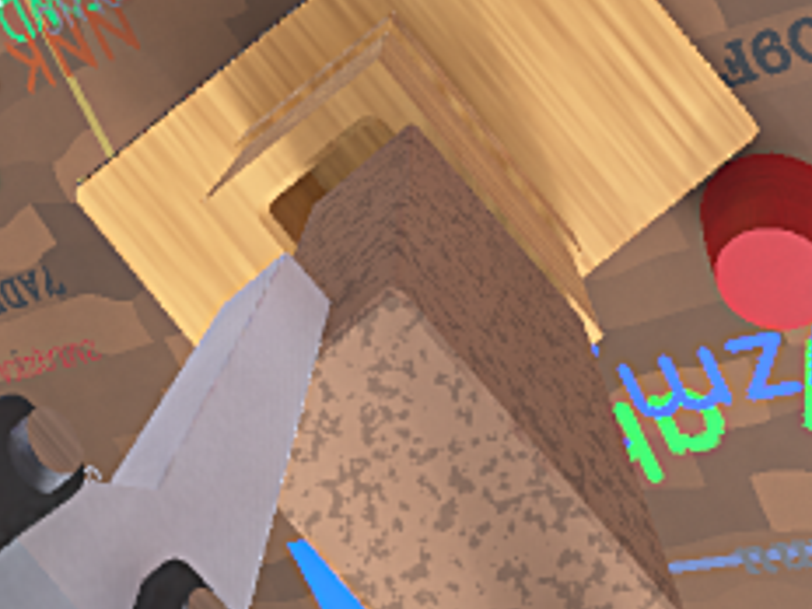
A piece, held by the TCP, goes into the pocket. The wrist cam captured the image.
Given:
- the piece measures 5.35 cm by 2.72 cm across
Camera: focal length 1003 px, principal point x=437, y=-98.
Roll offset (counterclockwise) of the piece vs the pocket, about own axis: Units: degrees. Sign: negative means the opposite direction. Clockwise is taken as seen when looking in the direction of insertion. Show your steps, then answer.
Across its tip, its midline runs from x=399, y=306 to x=496, y=223
Matched to the pocket, that would run from x=398, y=305 to x=497, y=225
So it's rolled about 1° counterclockwise
So: 1

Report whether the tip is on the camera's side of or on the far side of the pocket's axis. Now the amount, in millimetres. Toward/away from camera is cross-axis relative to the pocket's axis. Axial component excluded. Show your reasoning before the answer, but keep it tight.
Tip at x=448, y=265, pocket at x=402, y=269
Gap along the axis ≈ 4.0 mm
Pushed straight in, it lands at x=447, y=258
Its miss has a component of 12.8 px towards the camera
Scale that way ≈ 4.9 px/mm
Offset = 12.8 / 4.9 = 2.6 mm
So: camera's side, 2.6 mm

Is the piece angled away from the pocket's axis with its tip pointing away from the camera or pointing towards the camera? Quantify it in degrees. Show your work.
If it were straight, the piece would be seen about 20° from end-on
It's seen about 20° from end-on
Its back end leans 20 - 20 = 0°
So: 0°

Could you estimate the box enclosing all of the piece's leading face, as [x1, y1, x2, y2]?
[315, 125, 580, 405]

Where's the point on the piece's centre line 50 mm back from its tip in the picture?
x=451, y=385

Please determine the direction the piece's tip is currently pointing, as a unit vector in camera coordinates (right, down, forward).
[0.00, 0.00, 1.00]

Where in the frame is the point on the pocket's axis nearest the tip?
x=401, y=276
